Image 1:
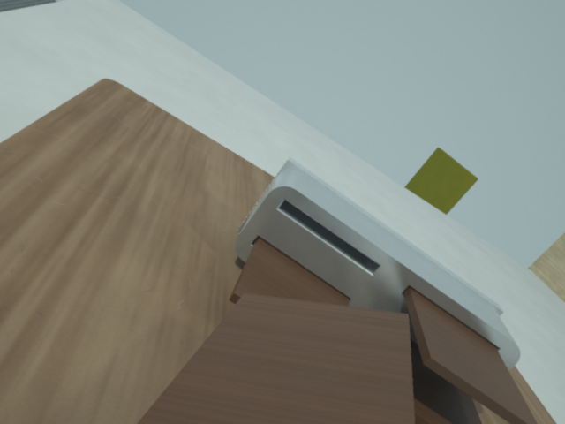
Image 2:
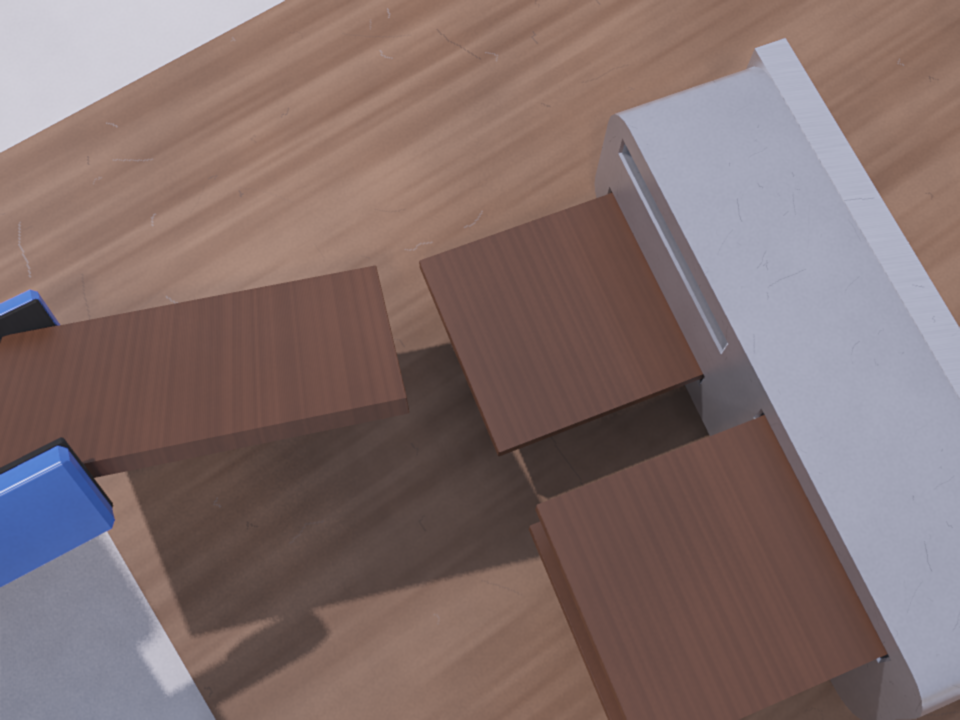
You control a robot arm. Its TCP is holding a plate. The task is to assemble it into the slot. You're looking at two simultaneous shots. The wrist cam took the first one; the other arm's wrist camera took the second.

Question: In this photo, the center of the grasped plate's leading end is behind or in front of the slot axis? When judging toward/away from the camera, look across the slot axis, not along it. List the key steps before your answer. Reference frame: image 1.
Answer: Image 1: tip at (323, 308), slot at (329, 237)
Image 2: tip at (391, 332), slot at (670, 243)
Let g be the gap along the axis, d the offset away from image 1's camera, and s the offset to the right in image 1
s ≈ -1.2 mm
In image 1 it looks 25.9 mm out along the axis: 0.37 g + 0.93 d + 0.01 s = 25.9
In image 2 it looks 71.2 mm out along the axis: 0.94 g + 0.2 d - 0.28 s = 71.2
Solving: g = 75.9 mm, d = -2.3 mm
So: in front
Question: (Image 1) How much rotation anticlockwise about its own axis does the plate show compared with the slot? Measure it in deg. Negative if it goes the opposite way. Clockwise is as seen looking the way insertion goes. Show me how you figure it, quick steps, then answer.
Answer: Across its tip, its midline runs from (244, 298) to (408, 319)
Matched to the slot, that would run from (258, 257) to (389, 360)
So it's rolled about 34° anticlockwise
So: 34
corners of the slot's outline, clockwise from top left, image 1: (284, 199), (380, 266), (372, 274), (278, 208)
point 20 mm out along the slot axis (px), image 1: (328, 253)
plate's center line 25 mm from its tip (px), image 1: (310, 342)
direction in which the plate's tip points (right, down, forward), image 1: [0.24, -0.22, 0.95]
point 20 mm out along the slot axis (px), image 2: (600, 269)
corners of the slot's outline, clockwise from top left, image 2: (623, 141), (726, 342), (720, 351), (619, 153)
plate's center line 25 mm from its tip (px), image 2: (291, 352)
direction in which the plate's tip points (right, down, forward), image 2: [0.98, -0.20, 0.10]
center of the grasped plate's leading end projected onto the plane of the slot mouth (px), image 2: (667, 233)
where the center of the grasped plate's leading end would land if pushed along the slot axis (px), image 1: (327, 232)
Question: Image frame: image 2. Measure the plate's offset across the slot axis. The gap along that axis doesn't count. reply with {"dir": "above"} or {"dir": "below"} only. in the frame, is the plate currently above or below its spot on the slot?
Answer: {"dir": "above"}
